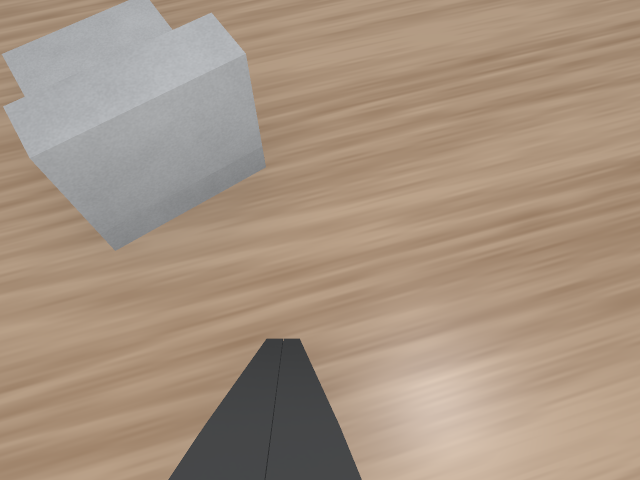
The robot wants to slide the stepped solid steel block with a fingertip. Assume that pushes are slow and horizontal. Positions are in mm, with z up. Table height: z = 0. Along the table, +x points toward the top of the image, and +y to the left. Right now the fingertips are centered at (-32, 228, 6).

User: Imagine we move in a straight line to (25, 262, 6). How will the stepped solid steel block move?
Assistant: It slides along with almost no turn.
